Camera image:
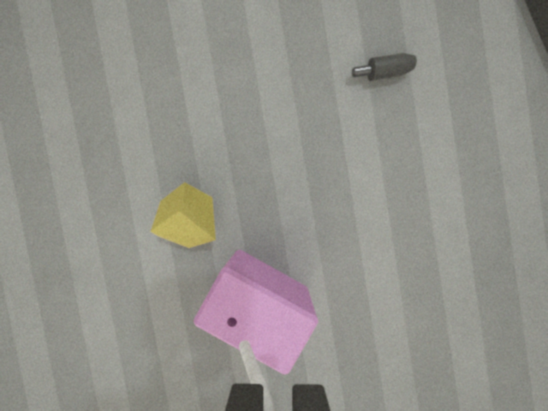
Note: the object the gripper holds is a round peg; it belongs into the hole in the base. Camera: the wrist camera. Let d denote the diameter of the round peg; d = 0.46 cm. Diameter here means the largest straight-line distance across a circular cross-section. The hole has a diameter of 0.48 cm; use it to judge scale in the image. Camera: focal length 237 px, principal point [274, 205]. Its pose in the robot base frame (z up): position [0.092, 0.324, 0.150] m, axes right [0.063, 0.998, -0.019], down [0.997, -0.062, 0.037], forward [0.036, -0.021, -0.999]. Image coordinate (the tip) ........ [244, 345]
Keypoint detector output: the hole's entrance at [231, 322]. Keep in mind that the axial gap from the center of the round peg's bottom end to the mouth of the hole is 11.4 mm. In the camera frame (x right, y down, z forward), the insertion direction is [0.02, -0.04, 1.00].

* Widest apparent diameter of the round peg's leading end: 12 px
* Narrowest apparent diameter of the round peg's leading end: 9 px
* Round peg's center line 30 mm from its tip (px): [265, 404]
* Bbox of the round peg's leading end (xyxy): [239, 340, 249, 350]
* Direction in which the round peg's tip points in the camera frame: [-0.34, -0.05, 0.94]
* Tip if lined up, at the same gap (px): [226, 336]
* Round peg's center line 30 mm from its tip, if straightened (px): [230, 407]
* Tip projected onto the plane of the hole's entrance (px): [247, 330]

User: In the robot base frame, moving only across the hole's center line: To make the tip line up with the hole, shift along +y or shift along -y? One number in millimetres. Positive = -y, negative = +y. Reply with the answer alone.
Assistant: 7.3

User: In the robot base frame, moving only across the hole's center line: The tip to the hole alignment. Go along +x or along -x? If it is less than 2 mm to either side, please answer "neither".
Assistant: -x

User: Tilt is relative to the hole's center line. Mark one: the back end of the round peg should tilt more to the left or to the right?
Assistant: left

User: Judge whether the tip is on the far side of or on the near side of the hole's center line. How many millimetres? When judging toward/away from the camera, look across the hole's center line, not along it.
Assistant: Far side, 1.7 mm

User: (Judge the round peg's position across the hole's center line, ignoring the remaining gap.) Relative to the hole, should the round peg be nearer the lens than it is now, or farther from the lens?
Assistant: Nearer

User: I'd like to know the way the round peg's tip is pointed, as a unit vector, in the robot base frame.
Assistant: [-0.04, -0.35, -0.93]

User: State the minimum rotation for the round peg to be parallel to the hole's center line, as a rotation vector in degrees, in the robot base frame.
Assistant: [21, -2, 0]
